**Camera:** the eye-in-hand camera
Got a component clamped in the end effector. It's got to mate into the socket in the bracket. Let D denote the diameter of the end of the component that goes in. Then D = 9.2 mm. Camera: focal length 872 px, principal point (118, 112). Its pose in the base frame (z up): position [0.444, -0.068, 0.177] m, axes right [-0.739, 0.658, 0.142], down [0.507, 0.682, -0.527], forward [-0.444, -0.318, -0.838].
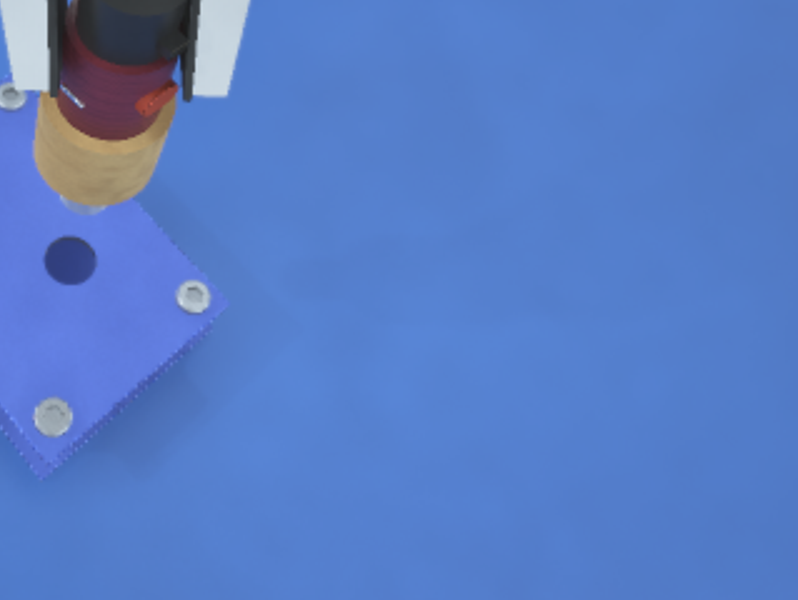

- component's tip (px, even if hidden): (85, 192)
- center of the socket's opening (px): (70, 260)
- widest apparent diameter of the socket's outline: 53 px
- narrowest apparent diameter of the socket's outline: 49 px
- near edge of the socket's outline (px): (64, 284)
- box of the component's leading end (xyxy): [60, 169, 110, 215]
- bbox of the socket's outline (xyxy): [44, 236, 96, 285]
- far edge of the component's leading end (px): (90, 170)
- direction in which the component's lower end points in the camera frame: [-0.14, 0.52, 0.84]
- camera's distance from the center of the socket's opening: 17.4 cm
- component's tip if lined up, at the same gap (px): (84, 205)
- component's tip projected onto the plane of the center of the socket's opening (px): (71, 248)
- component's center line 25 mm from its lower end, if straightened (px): (103, 116)
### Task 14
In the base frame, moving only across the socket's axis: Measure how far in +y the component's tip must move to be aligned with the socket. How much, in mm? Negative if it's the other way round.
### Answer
+1.8
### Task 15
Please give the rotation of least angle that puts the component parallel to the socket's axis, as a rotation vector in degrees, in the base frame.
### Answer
[0, 0, 0]
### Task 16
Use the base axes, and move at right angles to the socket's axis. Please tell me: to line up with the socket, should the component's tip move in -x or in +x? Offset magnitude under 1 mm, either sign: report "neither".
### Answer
+x
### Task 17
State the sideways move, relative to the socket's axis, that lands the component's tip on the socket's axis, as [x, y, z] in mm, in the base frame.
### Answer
[1.8, 1.8, 0.0]
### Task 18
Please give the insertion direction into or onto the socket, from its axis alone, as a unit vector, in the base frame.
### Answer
[0.00, 0.00, -1.00]
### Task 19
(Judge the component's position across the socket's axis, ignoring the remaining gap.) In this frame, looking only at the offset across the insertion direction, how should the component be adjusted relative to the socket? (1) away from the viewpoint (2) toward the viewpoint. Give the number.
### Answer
2
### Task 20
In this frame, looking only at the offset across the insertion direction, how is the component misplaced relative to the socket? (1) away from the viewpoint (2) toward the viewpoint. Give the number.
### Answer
1
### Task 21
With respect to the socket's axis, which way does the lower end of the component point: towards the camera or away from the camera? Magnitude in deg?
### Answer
1° away
